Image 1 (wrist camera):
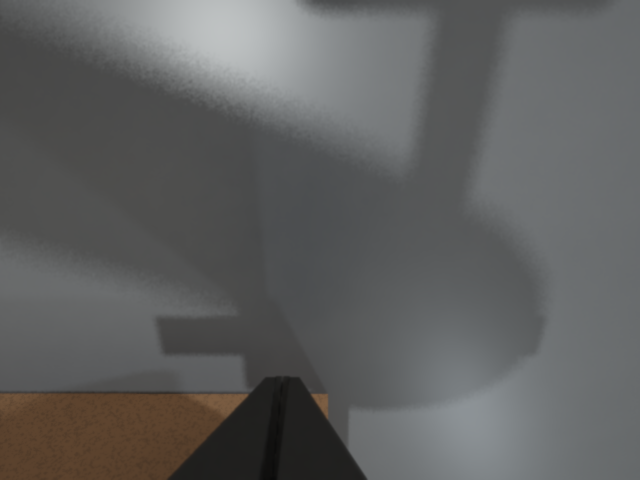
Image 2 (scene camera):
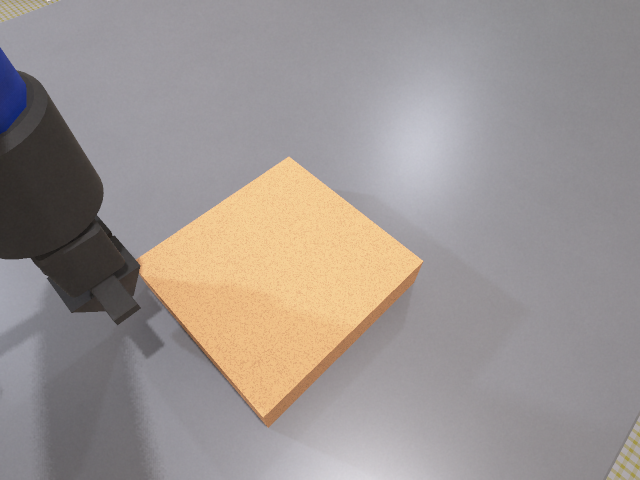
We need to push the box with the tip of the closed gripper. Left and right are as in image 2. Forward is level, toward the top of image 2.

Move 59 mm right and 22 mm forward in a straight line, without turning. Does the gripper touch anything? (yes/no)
yes
